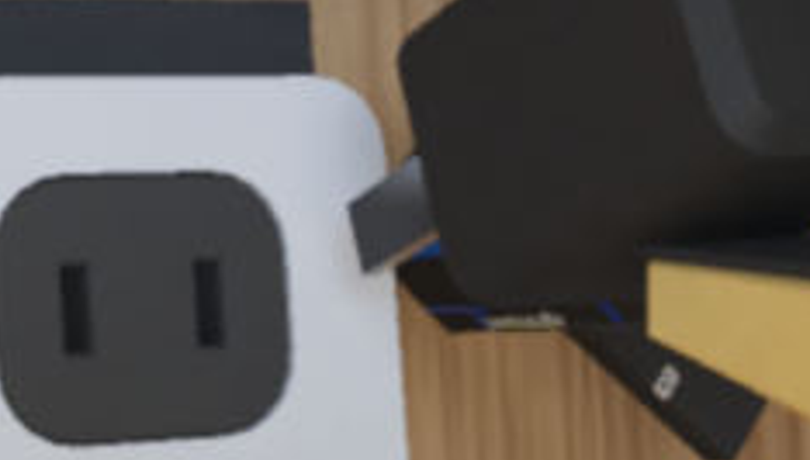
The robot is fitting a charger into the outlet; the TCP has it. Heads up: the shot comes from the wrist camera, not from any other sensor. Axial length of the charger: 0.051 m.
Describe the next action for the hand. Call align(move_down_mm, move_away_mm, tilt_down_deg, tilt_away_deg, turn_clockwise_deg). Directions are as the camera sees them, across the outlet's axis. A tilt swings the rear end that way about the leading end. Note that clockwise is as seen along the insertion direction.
align(3.9, -20.3, 16, 0, 0)
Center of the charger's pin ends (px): [424, 238]
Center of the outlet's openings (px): [145, 306]
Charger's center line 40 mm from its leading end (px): [727, 48]
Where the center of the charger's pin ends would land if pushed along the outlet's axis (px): [346, 246]
